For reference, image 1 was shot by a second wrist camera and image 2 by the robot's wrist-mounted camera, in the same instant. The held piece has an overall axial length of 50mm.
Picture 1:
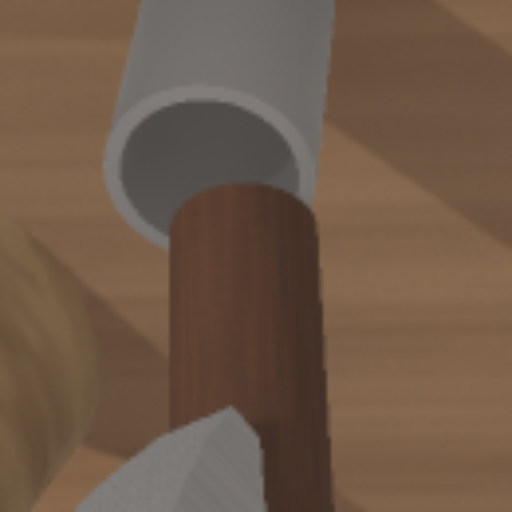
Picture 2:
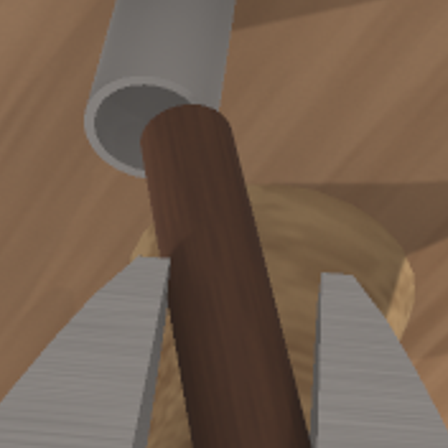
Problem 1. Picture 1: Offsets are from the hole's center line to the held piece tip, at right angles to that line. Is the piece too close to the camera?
No.

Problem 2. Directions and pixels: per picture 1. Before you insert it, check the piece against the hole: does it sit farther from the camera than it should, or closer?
Farther

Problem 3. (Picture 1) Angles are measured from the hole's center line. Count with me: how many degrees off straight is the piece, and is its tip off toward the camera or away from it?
12 degrees, toward the camera.

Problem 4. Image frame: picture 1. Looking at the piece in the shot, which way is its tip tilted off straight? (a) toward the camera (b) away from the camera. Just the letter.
a

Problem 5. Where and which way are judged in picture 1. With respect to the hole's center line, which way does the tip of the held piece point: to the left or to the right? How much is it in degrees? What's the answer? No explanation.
8 deg left

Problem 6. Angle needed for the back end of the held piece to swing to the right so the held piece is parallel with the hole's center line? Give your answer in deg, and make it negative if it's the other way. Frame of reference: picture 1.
-8
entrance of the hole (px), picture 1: (209, 176)
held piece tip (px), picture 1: (243, 232)
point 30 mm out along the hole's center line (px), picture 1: (161, 453)
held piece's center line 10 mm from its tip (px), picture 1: (247, 338)
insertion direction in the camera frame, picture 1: [0.02, -0.68, 0.74]
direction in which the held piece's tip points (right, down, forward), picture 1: [-0.08, -0.83, 0.56]
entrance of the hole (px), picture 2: (149, 129)
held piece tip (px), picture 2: (186, 140)
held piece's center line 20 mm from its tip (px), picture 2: (212, 260)
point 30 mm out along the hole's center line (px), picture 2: (111, 309)
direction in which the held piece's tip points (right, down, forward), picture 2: [-0.22, -0.70, 0.68]
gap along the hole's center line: 1.5 mm
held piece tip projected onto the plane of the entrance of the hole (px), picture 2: (188, 132)
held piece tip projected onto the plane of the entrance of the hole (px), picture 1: (245, 220)
